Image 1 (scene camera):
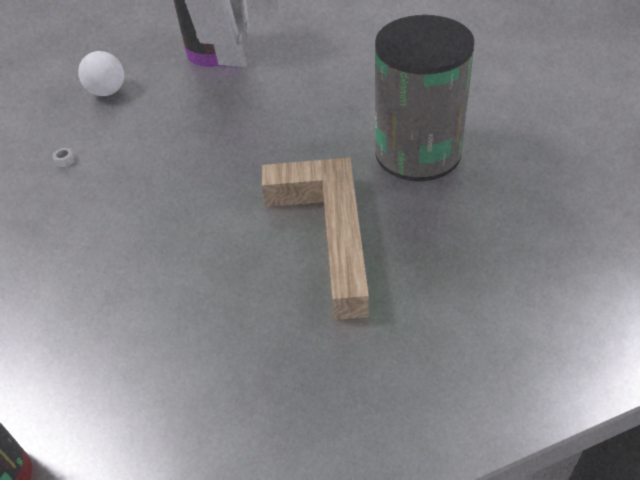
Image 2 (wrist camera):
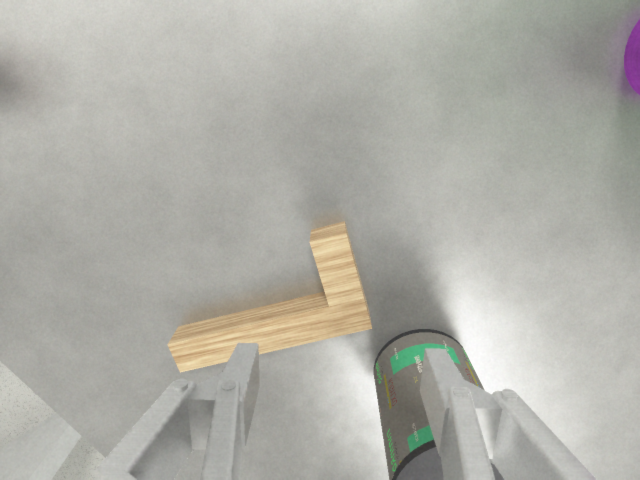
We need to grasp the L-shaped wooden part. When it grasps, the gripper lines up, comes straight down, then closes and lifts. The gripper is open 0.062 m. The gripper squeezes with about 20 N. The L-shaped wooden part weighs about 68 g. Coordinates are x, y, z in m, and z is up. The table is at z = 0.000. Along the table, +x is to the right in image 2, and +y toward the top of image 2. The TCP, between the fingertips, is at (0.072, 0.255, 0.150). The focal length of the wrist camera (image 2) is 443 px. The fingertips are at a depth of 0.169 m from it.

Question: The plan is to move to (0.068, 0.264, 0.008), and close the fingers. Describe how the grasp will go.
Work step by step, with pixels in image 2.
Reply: Open fingertips: (283, 225) and (375, 228)
Their height above the table: 0.008 m
Way in: clear.
The fingers overlap it by 0.016 m from their tips.
Width at the pads: 0.026 m
Once gripped, the pads press on it about 10° from head-on.
Weight: about 68 g
Center of mass: (286, 312), 0.067 m horizontally from the middle of where it's gripped
The pads can hold that.
Answer: It's held firmly, and lifts cleanly.

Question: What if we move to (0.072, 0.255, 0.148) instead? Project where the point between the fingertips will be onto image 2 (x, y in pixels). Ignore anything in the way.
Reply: (340, 365)

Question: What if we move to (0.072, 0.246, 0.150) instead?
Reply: (340, 387)

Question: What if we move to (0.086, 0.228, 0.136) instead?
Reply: (371, 400)

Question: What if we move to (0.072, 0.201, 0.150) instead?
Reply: (338, 474)

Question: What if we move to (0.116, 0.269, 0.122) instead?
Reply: (442, 303)

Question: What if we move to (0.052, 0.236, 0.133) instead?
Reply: (291, 381)

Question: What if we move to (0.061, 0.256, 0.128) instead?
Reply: (312, 336)

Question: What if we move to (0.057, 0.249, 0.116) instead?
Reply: (305, 334)
